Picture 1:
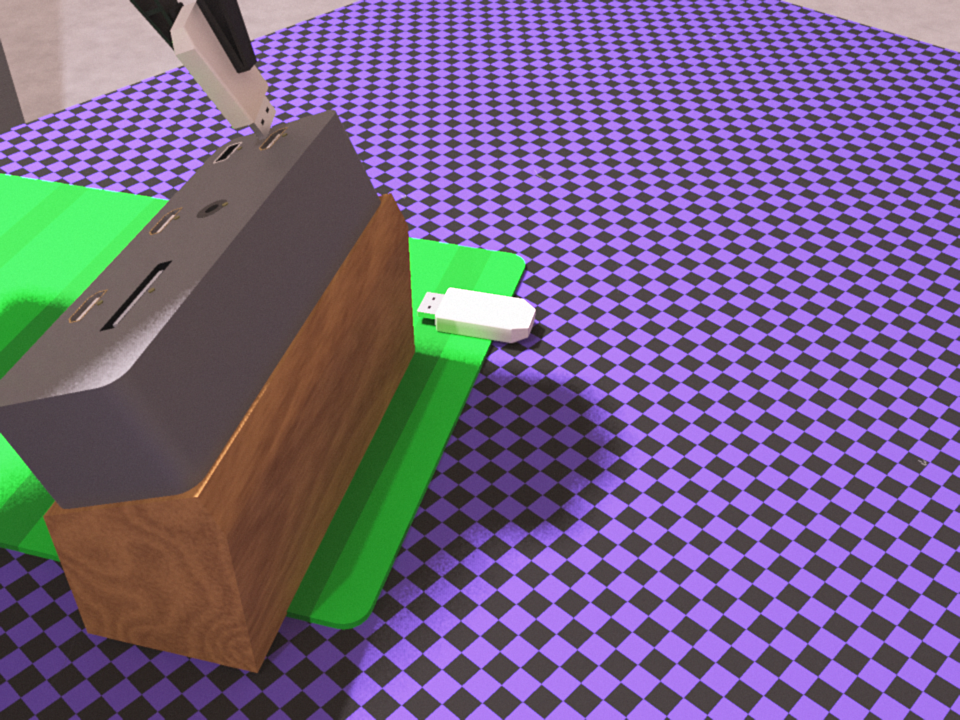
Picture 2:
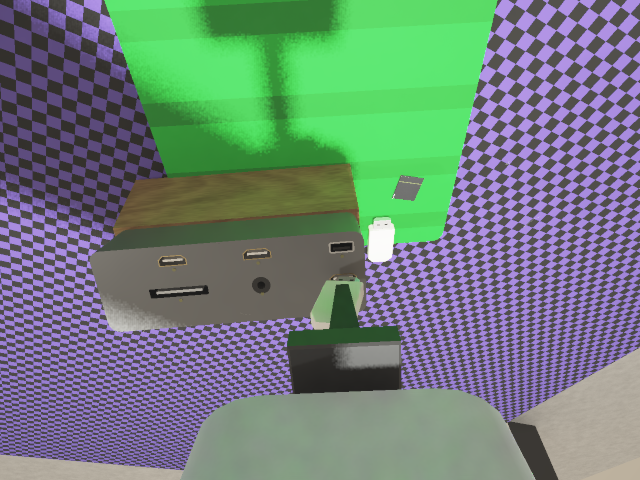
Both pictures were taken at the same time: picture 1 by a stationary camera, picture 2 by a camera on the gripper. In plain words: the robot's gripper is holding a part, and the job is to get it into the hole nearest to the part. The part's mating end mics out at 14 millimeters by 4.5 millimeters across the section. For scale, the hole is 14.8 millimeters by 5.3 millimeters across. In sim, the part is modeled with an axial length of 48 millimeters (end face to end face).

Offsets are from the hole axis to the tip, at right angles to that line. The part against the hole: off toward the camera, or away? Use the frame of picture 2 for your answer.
toward the camera

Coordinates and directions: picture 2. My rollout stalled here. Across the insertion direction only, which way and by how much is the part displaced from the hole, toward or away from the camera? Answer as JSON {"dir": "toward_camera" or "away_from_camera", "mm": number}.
{"dir": "toward_camera", "mm": 0.7}

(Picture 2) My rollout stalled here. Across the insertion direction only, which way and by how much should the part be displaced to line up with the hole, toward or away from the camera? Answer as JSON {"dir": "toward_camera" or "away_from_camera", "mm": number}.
{"dir": "away_from_camera", "mm": 0.7}

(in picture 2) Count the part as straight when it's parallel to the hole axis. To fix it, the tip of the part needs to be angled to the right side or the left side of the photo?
It needs to be angled to the left side.

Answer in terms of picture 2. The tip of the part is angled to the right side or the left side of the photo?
It is angled to the right side.

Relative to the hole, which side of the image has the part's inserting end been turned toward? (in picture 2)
Right

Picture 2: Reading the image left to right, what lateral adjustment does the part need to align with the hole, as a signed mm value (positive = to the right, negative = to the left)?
-2.2 mm
